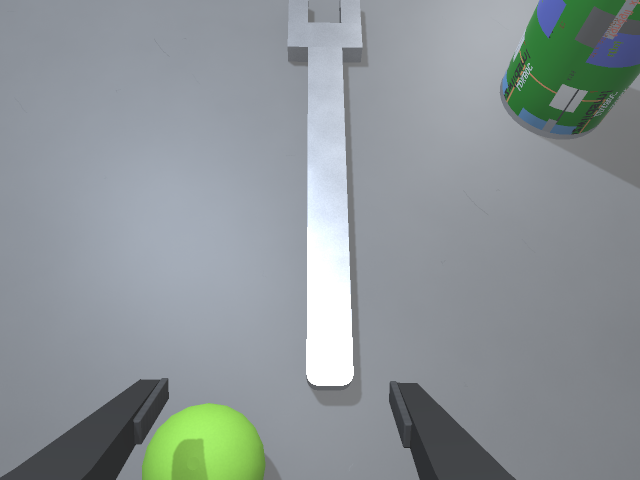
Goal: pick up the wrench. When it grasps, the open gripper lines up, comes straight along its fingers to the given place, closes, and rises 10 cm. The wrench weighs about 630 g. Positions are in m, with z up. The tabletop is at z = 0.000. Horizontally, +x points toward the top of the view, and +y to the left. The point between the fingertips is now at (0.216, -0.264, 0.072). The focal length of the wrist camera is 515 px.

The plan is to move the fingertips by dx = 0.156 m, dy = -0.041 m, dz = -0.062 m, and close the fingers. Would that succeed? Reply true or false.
true
